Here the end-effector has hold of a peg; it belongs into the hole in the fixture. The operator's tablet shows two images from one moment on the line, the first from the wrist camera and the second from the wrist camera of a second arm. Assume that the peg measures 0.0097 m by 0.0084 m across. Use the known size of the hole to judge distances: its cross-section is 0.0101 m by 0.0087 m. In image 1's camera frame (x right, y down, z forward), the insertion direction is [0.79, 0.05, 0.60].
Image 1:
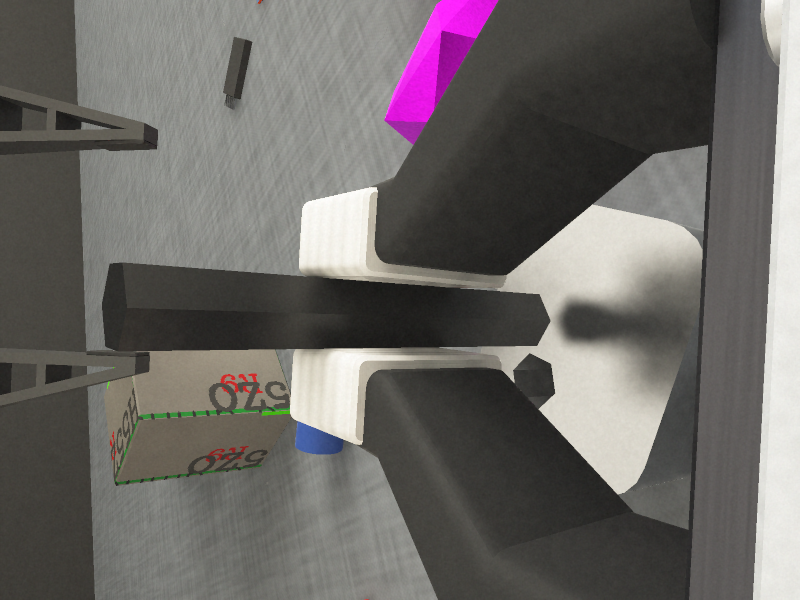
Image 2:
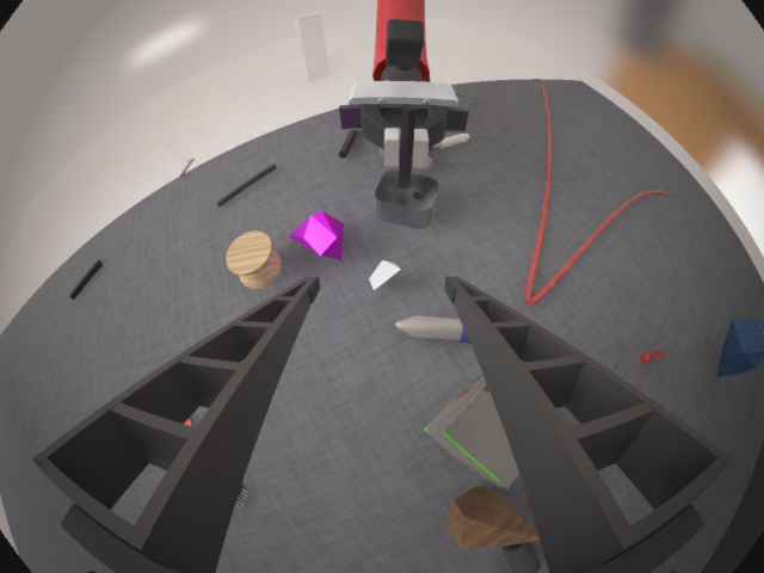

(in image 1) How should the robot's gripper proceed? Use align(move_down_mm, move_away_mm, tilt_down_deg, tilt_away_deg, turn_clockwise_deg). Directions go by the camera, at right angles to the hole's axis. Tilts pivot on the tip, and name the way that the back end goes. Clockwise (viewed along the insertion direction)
align(10.5, 4.5, -1, 2, 16)
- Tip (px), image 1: (526, 319)
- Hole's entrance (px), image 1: (533, 381)
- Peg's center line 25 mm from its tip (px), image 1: (411, 315)
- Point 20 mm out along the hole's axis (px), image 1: (449, 385)
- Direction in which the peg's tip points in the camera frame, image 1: [0.77, 0.04, 0.63]
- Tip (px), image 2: (403, 185)
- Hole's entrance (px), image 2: (418, 195)
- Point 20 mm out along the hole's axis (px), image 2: (420, 175)
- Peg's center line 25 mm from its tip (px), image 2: (405, 157)
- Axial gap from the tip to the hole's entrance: 6.9 mm
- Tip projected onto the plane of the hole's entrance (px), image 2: (403, 191)
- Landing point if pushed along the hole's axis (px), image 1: (553, 320)
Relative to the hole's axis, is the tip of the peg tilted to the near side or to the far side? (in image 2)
Near side
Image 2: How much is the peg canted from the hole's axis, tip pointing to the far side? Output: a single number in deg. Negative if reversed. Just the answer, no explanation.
-2
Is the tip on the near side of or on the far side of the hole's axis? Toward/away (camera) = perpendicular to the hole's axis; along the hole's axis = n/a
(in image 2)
Far side
